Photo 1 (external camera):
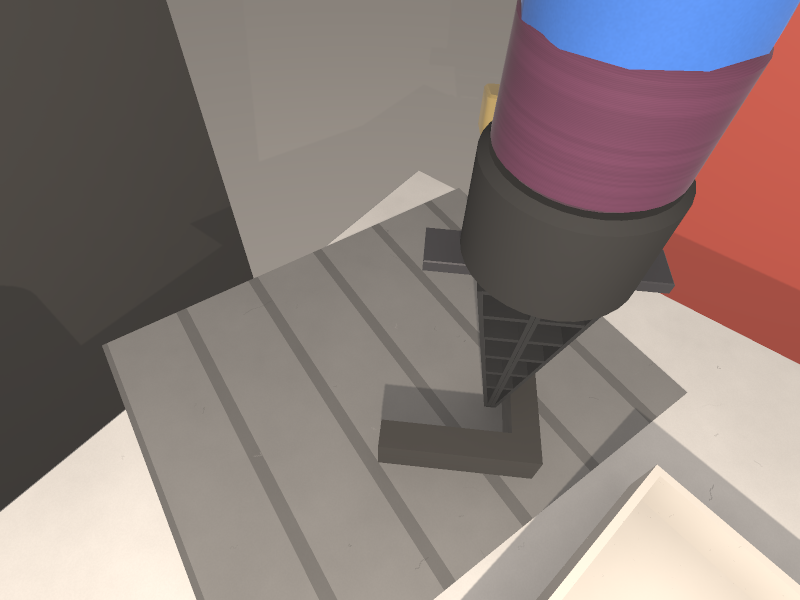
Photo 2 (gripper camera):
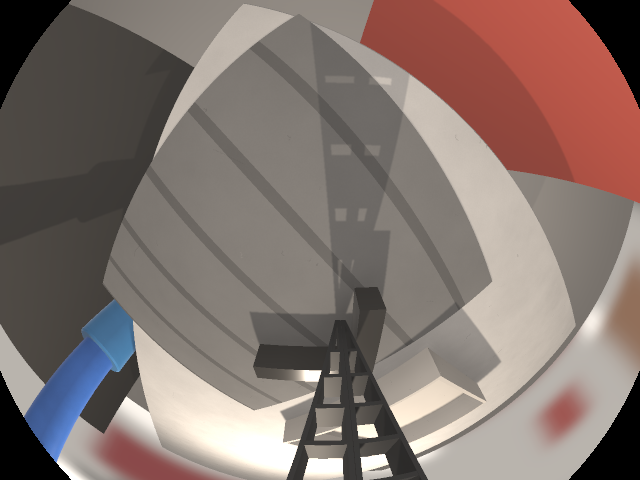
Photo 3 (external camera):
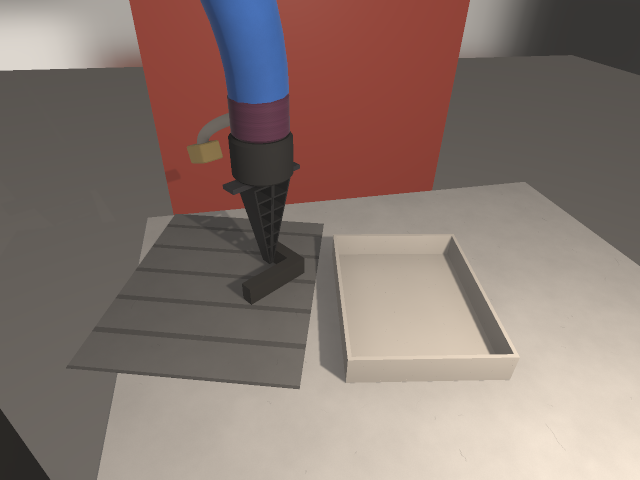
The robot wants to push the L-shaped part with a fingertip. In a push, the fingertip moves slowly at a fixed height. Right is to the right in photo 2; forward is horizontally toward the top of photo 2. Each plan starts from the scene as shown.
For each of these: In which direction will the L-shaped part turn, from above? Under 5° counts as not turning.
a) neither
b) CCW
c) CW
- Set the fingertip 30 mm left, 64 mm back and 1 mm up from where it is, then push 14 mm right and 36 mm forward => c
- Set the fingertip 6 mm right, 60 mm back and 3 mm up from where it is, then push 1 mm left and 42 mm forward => b
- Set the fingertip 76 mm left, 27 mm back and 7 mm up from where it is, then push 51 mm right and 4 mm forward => a
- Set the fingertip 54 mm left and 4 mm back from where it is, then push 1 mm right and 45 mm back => b
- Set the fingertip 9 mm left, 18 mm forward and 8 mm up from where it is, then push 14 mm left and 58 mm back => b
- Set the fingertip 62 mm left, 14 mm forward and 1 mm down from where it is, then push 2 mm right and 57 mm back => b
